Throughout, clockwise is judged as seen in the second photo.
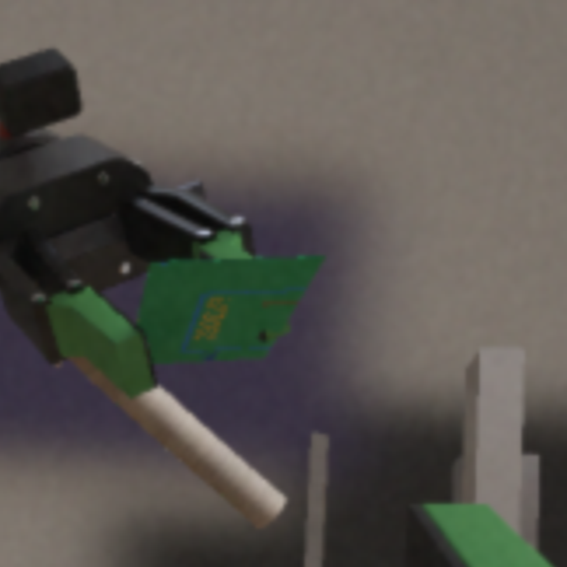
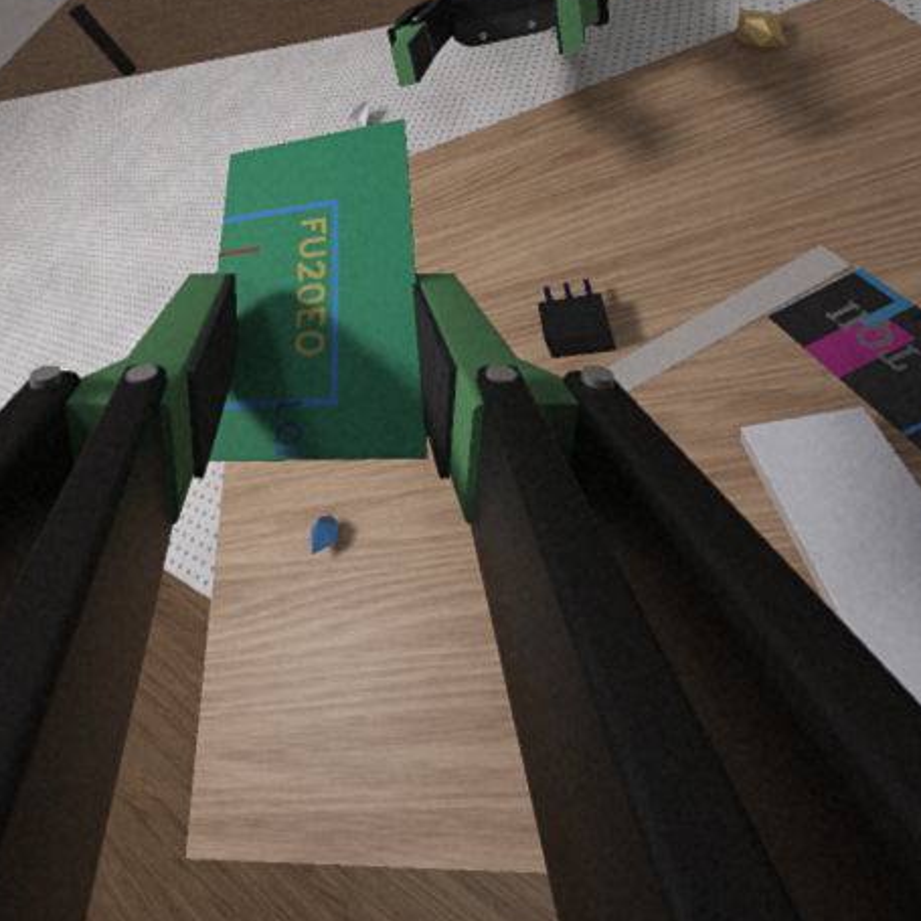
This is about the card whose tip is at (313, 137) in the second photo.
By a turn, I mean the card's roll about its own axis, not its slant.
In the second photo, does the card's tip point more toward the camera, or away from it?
Away

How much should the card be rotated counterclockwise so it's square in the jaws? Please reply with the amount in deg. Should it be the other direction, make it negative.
-20
